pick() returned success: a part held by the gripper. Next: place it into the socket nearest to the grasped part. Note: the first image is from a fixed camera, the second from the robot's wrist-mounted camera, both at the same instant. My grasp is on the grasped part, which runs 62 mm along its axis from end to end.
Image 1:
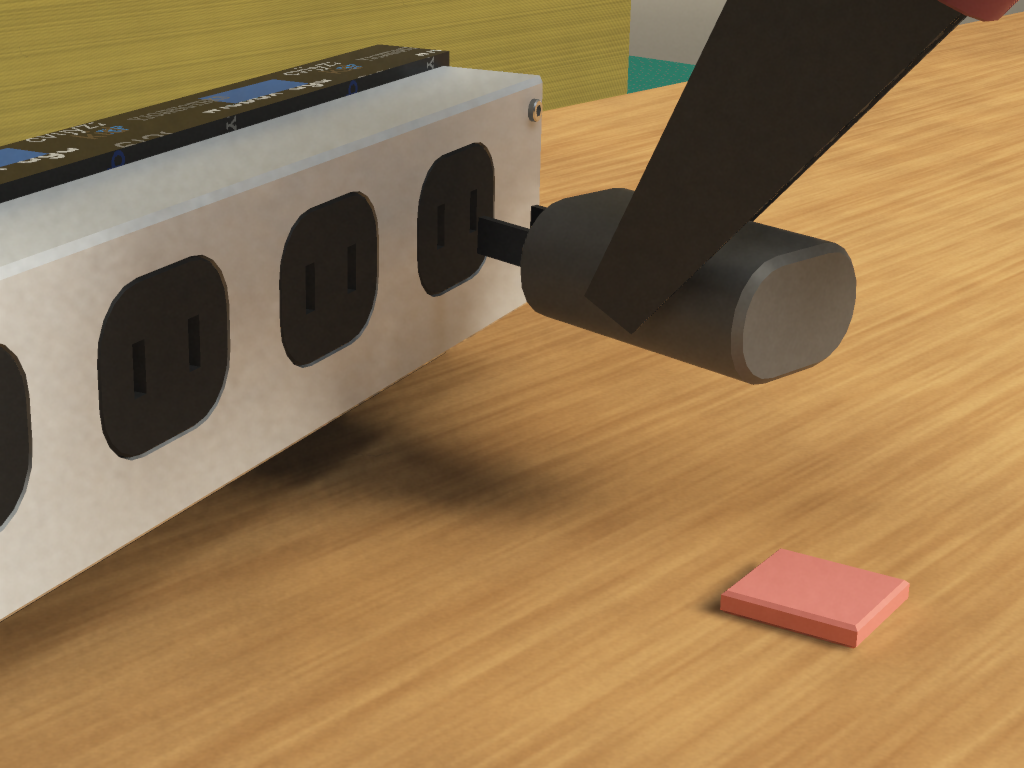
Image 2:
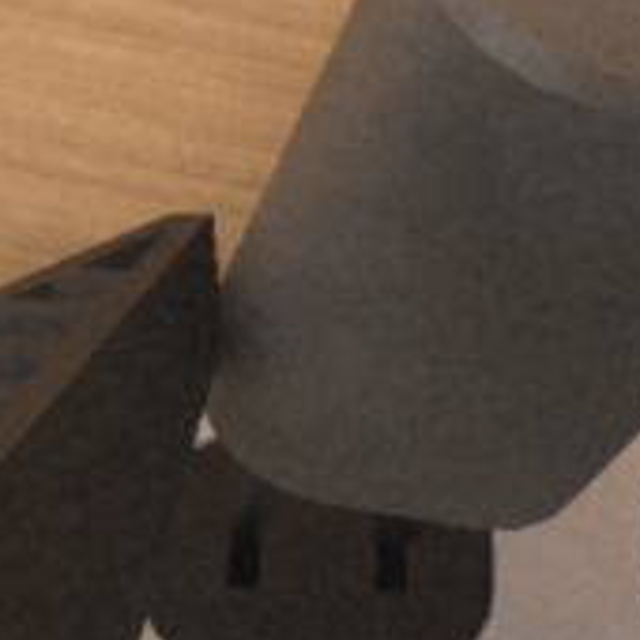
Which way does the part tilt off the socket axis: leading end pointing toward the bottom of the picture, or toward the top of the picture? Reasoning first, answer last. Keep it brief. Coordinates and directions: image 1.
Leading end at (505, 228)
50 mm back along its center line: (738, 296)
If it were straight, that would be at (789, 266)
The difference has a component of 35.9 px toward the bottom of the picture
At about 6.41 px/mm, that's 35.9 / 6.41 = 5.6 mm
Its rear end leans asin(5.6 / 50) = 6° that way, so its leading end points toward the top of the picture
So: Up
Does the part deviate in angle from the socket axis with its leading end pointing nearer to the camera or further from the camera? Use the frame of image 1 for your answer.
Further
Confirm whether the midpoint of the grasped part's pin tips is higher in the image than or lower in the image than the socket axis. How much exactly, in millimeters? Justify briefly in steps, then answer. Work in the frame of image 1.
Leading end at (505, 228), socket at (457, 218)
Gap along the axis ≈ 9.6 mm
Pushed straight in, it lands at (455, 221)
Its miss has a component of 3.1 px toward the bottom of the picture
Scale that way ≈ 5.82 px/mm
Offset = 3.1 / 5.82 = 0.5 mm
So: Lower, 0.5 mm
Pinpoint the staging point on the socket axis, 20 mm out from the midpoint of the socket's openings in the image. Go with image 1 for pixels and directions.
(564, 232)
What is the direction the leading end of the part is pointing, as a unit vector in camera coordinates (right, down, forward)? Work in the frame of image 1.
[-0.71, -0.26, 0.65]
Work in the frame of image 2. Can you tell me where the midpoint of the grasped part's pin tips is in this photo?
(323, 501)
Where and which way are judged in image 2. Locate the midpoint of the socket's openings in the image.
(318, 551)
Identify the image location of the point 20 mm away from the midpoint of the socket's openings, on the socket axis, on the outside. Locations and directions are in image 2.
(306, 445)
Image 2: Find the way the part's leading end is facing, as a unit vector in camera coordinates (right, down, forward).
[-0.36, 0.68, 0.64]
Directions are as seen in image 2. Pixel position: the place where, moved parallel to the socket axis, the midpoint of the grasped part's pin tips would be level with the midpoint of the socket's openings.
(328, 548)
